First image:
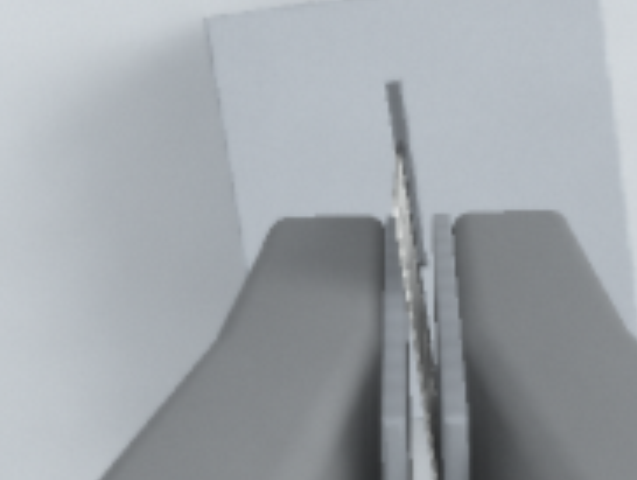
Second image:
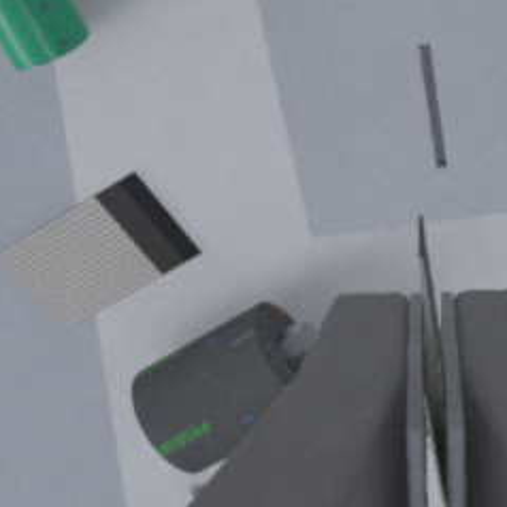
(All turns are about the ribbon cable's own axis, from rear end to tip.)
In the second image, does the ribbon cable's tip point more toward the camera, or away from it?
Away
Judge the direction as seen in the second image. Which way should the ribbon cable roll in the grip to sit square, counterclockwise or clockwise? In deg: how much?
7° clockwise
